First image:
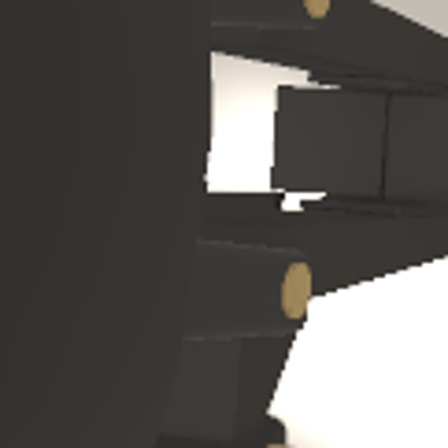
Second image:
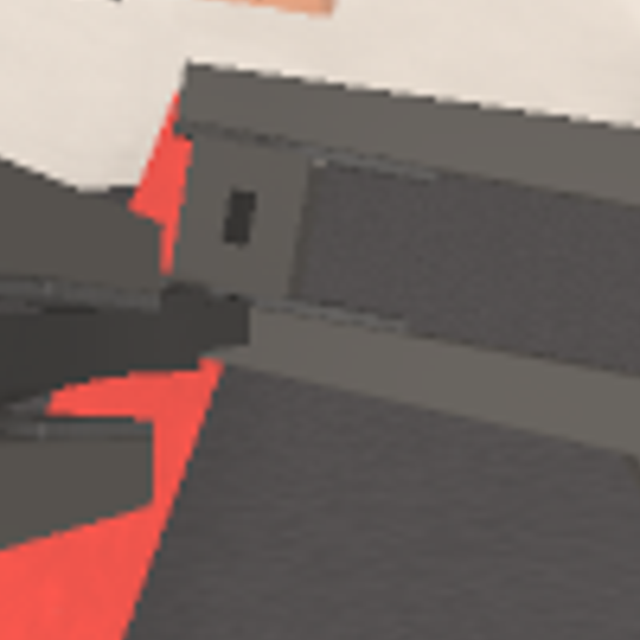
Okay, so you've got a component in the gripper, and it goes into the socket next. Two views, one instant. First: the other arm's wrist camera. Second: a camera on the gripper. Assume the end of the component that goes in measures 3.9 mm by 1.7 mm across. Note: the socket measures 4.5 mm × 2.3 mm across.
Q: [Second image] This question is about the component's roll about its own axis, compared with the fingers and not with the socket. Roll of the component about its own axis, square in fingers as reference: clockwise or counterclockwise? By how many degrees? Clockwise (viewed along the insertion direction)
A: Hard to tell from this view: somewhere between 22° clockwise and 10° counterclockwise. A closer look or another angle would help.
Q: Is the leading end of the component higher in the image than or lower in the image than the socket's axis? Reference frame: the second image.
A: Lower
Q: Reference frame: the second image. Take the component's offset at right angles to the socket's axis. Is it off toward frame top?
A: No
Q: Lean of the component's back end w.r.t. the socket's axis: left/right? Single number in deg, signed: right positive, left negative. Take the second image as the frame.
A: -13
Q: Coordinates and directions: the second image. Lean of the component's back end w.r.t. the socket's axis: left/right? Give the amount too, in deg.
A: 13° left
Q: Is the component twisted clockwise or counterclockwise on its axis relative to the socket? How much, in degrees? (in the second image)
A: Unclear from this view: somewhere between 16° clockwise and 16° counterclockwise. I'd look again from closer, or from another side.
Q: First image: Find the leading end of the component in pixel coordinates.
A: (278, 208)
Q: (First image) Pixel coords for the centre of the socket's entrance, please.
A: (295, 139)
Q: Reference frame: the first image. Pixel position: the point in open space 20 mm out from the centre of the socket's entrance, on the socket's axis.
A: (152, 128)
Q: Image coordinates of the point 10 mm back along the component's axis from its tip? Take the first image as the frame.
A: (217, 206)
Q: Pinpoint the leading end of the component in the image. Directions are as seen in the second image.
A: (240, 319)
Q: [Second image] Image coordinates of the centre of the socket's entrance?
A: (239, 217)
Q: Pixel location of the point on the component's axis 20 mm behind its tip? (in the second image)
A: (160, 332)
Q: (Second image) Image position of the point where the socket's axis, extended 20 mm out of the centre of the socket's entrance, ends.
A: (217, 213)
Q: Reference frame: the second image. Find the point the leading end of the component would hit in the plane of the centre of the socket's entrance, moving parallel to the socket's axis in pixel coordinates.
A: (241, 319)
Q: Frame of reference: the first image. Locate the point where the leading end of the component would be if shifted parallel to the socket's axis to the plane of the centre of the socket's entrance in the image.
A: (283, 209)
